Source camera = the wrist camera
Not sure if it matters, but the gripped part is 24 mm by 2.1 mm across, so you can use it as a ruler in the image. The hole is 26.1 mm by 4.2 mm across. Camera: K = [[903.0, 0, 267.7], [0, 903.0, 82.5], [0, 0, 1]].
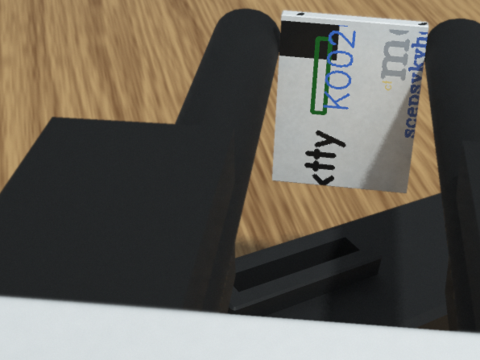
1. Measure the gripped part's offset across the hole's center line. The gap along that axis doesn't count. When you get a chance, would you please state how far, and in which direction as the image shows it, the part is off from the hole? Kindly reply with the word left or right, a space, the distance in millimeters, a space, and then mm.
right 4.7 mm
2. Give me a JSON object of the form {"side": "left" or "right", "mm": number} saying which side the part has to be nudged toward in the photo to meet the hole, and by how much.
{"side": "left", "mm": 4.7}
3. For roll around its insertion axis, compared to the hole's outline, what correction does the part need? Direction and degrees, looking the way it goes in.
Counterclockwise 41°
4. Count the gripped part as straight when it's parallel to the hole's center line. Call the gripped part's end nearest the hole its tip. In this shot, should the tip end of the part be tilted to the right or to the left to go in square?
It should be tilted to the left.
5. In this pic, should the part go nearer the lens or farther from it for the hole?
Nearer
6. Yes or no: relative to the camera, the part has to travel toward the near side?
Yes
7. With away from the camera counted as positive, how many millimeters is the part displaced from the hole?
12.6 mm
